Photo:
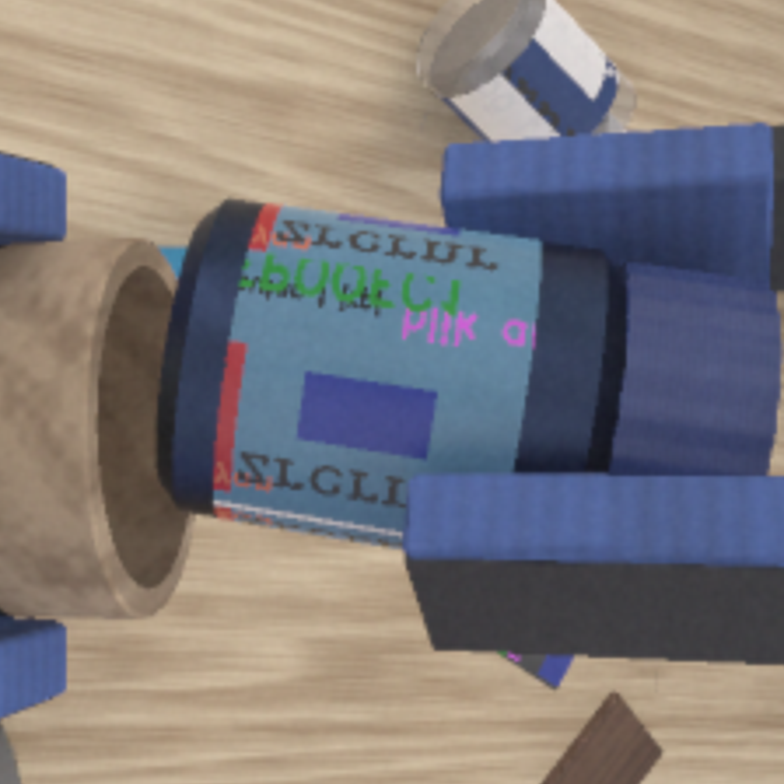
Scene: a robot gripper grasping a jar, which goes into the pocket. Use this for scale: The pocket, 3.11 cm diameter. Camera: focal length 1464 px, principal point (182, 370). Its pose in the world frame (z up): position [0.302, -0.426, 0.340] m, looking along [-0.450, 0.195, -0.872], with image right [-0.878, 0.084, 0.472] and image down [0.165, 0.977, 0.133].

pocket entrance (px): (151, 426)
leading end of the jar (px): (186, 352)
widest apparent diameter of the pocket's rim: 322 px
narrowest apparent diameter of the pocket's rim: 98 px
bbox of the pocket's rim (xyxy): [97, 266, 195, 588]
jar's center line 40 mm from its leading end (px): (625, 420)
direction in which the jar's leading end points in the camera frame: [-0.98, -0.15, 0.15]
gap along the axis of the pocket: 5 mm

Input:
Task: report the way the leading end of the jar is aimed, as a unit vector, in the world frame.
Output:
[0.76, -0.20, -0.61]

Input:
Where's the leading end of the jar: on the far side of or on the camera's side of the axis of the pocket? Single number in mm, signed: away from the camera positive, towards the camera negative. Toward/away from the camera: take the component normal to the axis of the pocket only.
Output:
-4

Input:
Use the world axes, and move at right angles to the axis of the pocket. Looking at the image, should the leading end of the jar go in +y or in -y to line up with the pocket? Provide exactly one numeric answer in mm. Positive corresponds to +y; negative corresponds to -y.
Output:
8

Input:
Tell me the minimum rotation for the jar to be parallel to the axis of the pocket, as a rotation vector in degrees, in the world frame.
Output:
[8, 5, 8]

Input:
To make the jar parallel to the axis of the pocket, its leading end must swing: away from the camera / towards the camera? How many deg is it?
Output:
away, 8°

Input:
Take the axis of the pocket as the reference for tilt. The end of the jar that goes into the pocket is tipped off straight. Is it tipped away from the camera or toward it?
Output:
toward

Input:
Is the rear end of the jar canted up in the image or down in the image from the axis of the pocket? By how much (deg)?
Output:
down, 10°

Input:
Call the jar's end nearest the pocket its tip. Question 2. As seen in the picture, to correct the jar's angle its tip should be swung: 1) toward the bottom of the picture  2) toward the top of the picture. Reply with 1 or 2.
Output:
1

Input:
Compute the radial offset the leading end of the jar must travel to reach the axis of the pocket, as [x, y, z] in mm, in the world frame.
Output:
[-1.7, 7.7, -1.8]
